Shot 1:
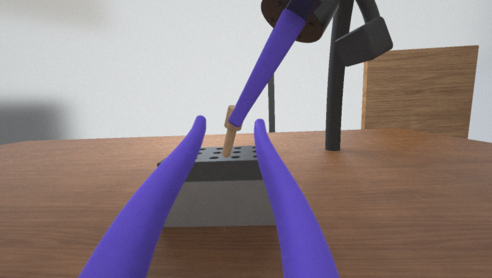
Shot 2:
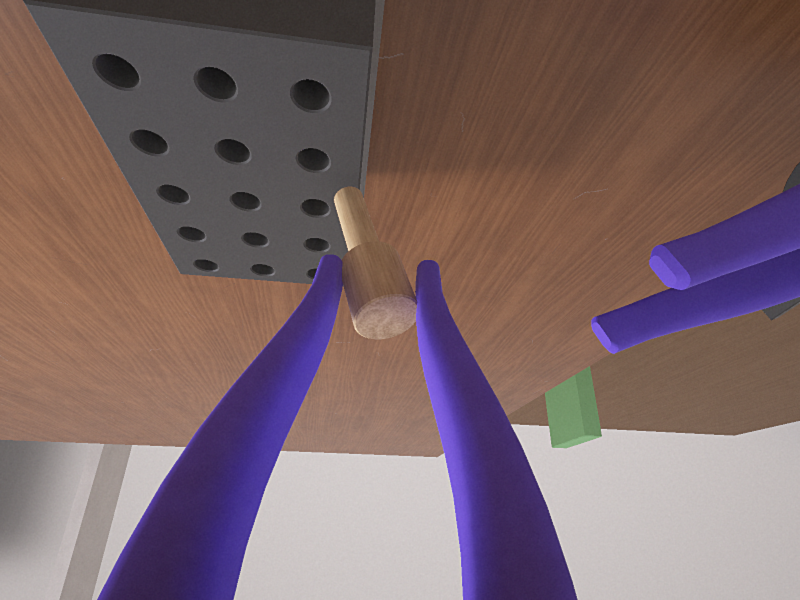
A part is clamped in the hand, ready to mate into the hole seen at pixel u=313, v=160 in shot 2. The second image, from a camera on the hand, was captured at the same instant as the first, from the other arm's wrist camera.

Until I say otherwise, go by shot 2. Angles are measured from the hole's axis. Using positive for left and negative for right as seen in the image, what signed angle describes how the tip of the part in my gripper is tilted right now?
13°

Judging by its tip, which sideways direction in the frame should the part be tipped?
Right

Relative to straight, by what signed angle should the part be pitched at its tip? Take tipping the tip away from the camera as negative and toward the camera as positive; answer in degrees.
+18°

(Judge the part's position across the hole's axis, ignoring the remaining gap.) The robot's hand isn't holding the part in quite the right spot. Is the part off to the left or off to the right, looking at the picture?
It's off to the right.

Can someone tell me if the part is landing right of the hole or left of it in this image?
It's landing right of it.

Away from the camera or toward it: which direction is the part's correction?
Toward the camera.

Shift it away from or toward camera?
Toward

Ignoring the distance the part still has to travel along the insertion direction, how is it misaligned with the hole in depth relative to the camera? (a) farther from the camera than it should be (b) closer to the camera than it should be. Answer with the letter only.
a
